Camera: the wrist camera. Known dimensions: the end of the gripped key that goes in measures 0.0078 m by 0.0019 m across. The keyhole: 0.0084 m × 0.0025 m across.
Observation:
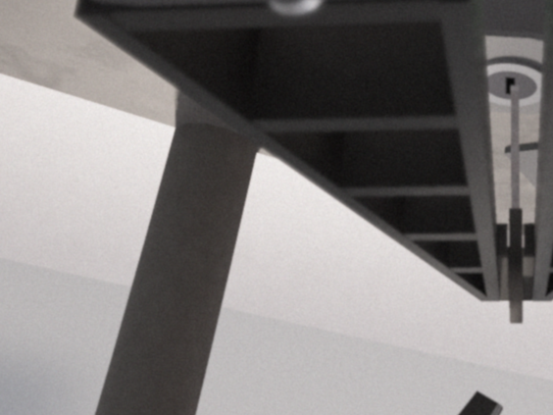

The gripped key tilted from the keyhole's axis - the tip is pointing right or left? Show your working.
Tip at (514, 88)
50 mm back along its center line: (516, 287)
If it were straight, that would be at (492, 286)
The difference has a component of 23.7 px right
At about 4.55 px/mm, that's 23.7 / 4.55 = 5.2 mm
Its back end leans asin(5.2 / 50) = 6° that way, so its tip points left
So: Left
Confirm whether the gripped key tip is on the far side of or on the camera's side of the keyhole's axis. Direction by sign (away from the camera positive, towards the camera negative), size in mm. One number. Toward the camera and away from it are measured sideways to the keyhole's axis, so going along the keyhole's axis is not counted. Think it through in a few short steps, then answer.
Tip at (514, 88), keyhole at (510, 85)
Gap along the axis ≈ 7.0 mm
Pushed straight in, it lands at (517, 63)
Its miss has a component of 23.1 px towards the camera
Scale that way ≈ 2.16 px/mm
Offset = 23.1 / 2.16 = 10.7 mm
So: -10.7
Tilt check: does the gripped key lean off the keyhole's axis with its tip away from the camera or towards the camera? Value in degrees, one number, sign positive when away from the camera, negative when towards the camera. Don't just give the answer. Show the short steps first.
Tip at (514, 88)
50 mm back along its center line: (516, 287)
If it were straight, that would be at (492, 286)
The difference has a component of 0.8 px towards the camera
At about 1.26 px/mm, that's 0.8 / 1.26 = 0.6 mm
Its back end leans asin(0.6 / 50) = 1° that way, so its tip points away from the camera
So: 1
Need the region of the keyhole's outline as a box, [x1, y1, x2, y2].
[505, 76, 515, 94]
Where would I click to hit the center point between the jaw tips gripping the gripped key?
(516, 287)
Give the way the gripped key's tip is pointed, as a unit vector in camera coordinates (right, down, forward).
[0.02, -0.95, 0.33]
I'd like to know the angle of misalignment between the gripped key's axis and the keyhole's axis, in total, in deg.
6°
